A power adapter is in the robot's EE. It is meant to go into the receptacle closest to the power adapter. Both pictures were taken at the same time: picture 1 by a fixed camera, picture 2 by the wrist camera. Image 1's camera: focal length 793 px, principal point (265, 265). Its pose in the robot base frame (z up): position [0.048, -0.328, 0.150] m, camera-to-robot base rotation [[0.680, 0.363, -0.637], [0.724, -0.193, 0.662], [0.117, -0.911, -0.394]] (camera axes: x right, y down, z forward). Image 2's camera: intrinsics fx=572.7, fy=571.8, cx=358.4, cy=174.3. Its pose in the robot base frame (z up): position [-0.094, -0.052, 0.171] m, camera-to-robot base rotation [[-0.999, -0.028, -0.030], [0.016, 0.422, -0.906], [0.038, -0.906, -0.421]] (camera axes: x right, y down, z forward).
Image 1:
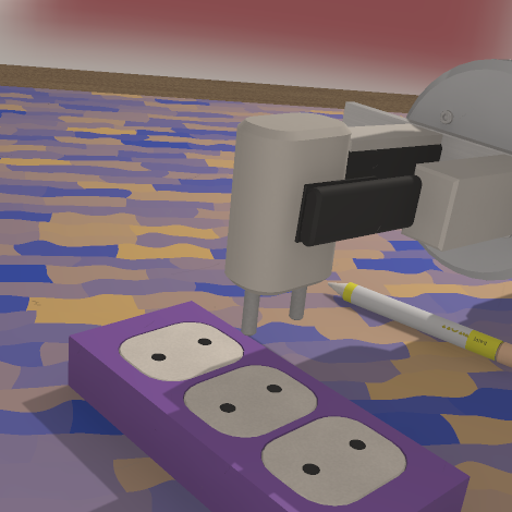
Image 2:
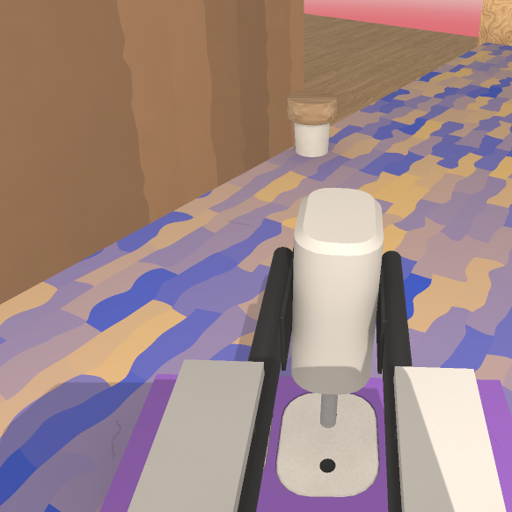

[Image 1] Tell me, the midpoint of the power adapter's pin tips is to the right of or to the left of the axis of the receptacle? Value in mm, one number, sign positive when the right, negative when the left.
+3.4

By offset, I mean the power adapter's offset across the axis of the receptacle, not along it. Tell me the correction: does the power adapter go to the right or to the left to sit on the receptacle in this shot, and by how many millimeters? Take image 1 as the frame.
To the left, 3.4 millimeters

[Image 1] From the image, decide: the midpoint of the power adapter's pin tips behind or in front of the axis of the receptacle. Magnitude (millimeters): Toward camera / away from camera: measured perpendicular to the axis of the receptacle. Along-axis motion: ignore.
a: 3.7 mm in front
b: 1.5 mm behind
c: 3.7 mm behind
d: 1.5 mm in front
c

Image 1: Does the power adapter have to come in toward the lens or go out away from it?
in

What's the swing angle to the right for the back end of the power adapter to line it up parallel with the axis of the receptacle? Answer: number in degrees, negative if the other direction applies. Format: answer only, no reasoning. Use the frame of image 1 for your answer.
+1

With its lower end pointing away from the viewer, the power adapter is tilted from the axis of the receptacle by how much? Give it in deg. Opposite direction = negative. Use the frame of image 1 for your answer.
-1

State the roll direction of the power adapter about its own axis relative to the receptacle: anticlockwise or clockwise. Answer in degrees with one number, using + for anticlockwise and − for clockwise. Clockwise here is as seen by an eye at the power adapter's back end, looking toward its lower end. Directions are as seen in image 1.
-1
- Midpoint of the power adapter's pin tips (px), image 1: (272, 325)
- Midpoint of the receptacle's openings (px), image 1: (251, 398)
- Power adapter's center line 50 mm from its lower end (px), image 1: (291, 159)
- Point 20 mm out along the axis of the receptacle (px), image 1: (259, 339)
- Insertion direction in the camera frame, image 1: [-0.12, 0.91, 0.39]
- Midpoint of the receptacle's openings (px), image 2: (328, 438)
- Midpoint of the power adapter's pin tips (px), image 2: (329, 396)
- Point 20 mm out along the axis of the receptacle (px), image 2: (329, 391)
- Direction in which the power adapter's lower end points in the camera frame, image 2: [-0.07, 0.91, 0.42]
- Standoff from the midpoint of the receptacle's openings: 23.4 mm
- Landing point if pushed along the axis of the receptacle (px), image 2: (328, 452)
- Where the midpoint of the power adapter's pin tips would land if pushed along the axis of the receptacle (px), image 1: (263, 392)
